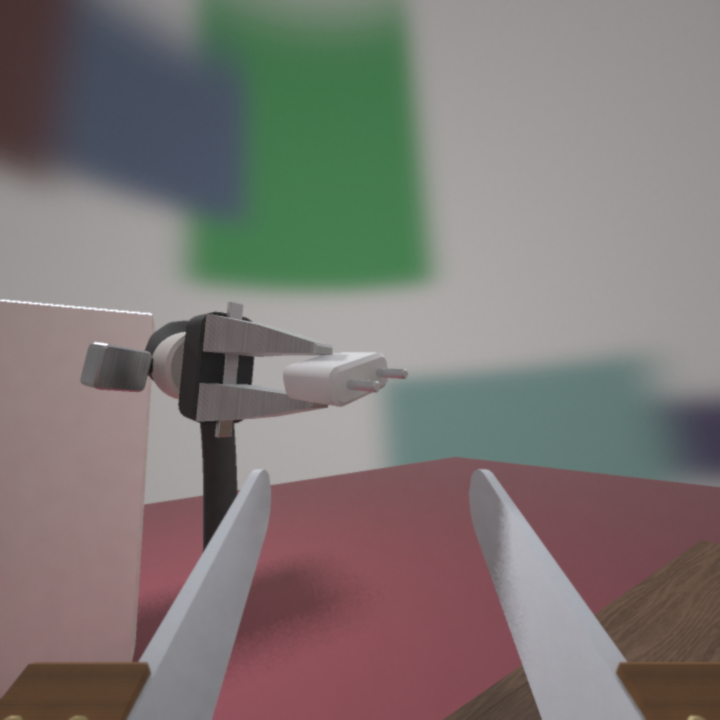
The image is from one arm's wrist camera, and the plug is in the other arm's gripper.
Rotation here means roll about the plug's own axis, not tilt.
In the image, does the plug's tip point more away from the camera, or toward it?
Toward

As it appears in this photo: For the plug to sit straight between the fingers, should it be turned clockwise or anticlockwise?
Clockwise
